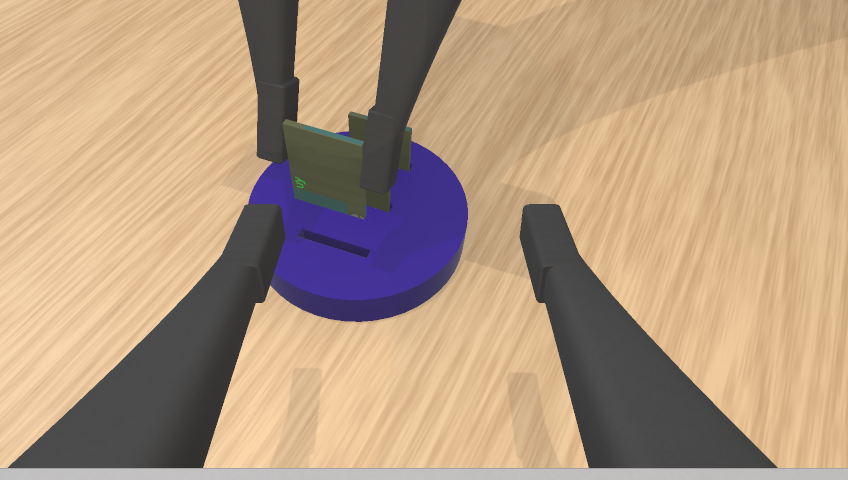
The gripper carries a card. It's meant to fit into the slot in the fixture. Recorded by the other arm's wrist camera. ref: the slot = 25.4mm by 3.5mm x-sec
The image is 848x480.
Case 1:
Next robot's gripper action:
It's lined up and straight, so guide it straight in.
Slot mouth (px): (334, 242)
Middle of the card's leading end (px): (330, 206)
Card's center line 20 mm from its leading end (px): (326, 162)
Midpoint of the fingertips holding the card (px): (326, 169)
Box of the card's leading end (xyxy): [294, 194, 366, 220]
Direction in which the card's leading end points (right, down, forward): [-0.05, 0.59, 0.80]
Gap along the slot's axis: 19.0 mm
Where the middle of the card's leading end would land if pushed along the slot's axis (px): (334, 242)
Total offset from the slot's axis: 0.1 mm
